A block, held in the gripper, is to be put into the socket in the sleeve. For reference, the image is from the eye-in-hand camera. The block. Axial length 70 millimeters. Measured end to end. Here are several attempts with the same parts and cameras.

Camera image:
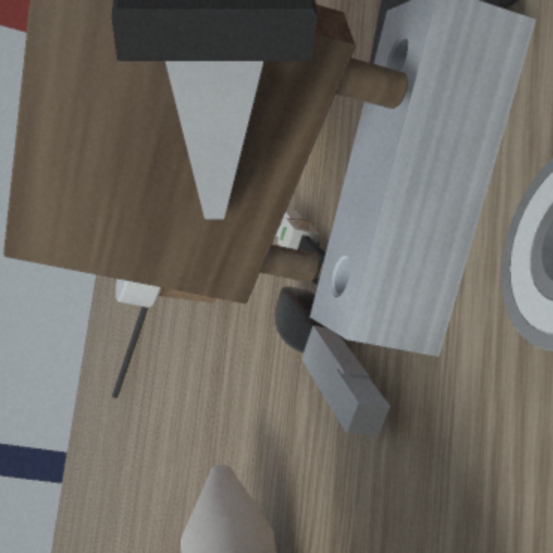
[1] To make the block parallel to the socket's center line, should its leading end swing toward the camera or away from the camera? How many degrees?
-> Away, 2°
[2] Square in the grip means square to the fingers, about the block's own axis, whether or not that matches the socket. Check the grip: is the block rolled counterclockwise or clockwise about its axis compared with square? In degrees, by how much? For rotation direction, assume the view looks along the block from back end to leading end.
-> Counterclockwise, 12°
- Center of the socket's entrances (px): [367, 170]
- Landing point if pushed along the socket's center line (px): [359, 190]

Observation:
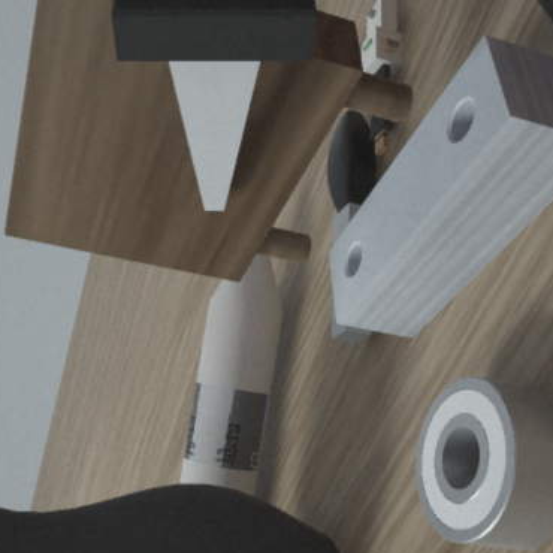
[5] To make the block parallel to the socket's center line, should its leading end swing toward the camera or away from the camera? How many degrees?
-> 0°
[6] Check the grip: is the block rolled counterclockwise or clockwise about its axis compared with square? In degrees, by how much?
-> 0°
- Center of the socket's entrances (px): [400, 197]
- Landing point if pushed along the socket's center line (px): [400, 197]

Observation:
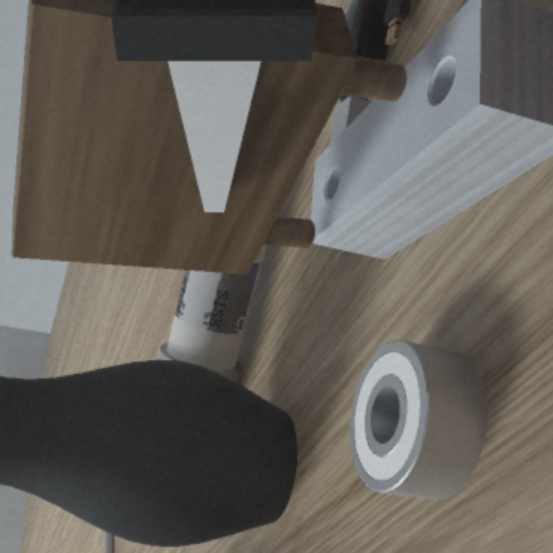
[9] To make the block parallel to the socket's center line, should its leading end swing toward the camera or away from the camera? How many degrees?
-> Toward, 4°
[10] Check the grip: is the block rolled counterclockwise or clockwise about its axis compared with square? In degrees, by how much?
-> 0°
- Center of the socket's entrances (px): [379, 138]
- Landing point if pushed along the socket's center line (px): [365, 171]

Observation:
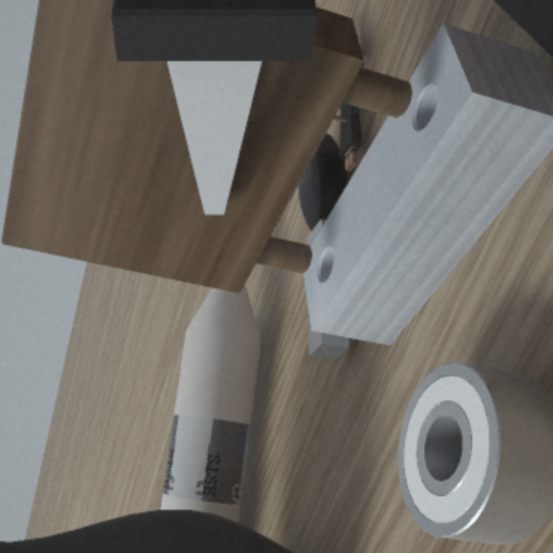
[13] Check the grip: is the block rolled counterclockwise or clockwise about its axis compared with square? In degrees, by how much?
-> Counterclockwise, 6°
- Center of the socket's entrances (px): [369, 194]
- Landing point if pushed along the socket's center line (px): [370, 193]

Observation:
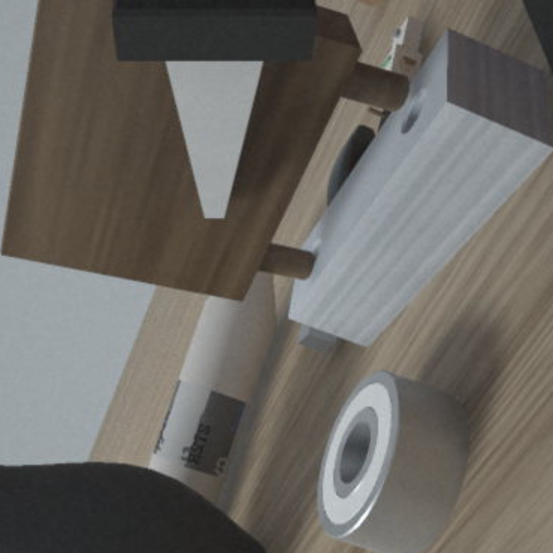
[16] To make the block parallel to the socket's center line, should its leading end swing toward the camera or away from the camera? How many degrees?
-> Toward, 9°
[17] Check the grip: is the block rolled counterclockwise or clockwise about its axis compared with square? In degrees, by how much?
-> Counterclockwise, 11°
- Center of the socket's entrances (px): [357, 191]
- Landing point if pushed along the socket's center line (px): [357, 191]

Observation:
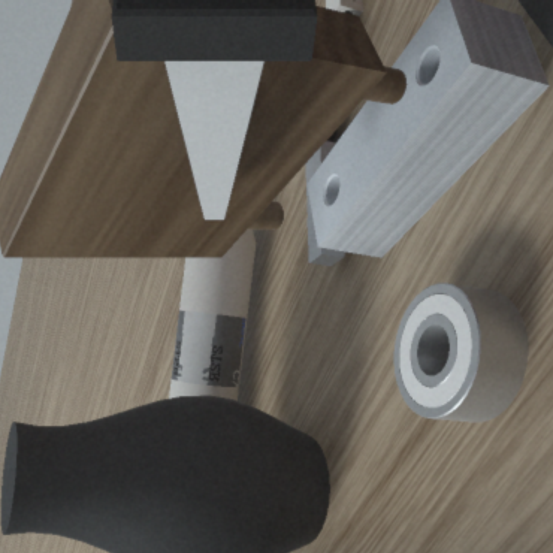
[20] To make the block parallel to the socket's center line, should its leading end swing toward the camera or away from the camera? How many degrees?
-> Toward, 16°
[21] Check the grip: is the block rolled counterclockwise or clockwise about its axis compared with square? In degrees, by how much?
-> Clockwise, 1°
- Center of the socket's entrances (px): [374, 134]
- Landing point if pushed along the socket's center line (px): [400, 173]

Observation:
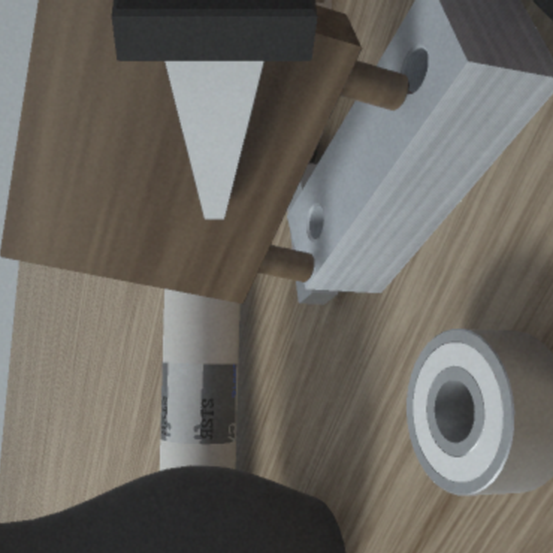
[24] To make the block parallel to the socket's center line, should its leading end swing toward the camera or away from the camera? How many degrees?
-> Away, 6°
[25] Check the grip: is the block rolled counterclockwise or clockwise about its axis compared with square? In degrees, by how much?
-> Counterclockwise, 12°
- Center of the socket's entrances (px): [358, 154]
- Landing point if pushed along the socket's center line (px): [357, 189]
